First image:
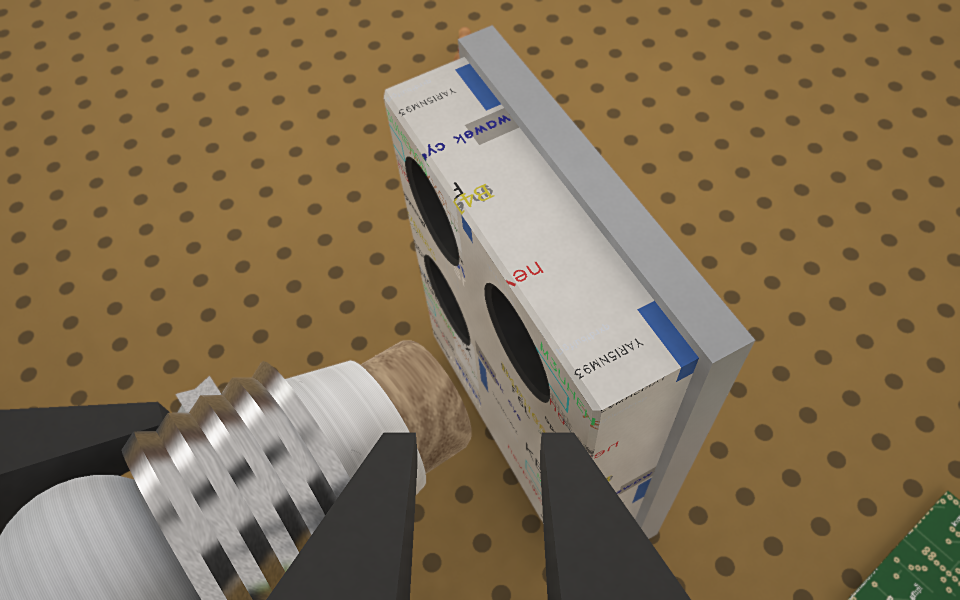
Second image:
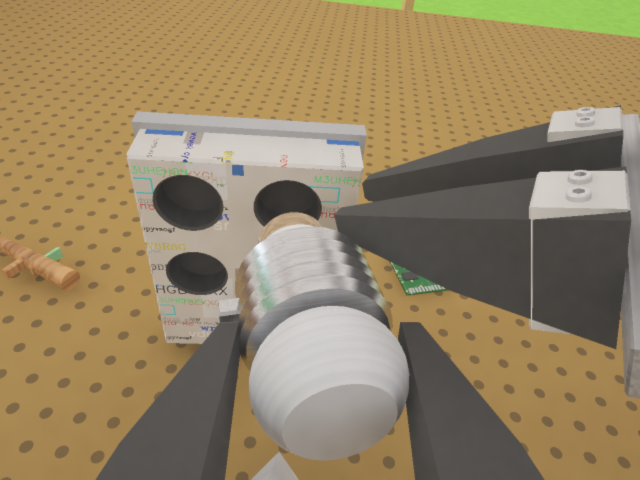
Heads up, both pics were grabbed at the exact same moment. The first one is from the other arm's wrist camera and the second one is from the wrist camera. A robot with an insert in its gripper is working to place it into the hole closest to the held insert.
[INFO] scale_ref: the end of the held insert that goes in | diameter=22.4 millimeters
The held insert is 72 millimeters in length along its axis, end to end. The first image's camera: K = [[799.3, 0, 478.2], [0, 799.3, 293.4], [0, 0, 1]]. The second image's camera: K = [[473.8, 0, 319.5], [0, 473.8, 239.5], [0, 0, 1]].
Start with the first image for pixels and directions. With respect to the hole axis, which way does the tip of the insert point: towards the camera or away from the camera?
away
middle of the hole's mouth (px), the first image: (515, 342)
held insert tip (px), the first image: (436, 392)
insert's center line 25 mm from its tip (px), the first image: (315, 466)
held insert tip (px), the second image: (291, 240)
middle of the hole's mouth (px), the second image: (287, 208)
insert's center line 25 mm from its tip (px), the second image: (303, 286)
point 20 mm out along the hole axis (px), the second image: (286, 245)
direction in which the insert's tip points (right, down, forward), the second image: [-0.19, -0.54, 0.82]
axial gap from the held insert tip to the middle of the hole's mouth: 17.5 mm
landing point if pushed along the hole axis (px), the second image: (292, 208)
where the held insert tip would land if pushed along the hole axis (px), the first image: (520, 349)
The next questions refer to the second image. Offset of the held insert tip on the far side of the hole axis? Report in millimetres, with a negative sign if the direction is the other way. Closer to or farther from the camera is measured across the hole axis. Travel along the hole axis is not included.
-0.2
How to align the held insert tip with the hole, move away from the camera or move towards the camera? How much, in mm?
0.2 mm away
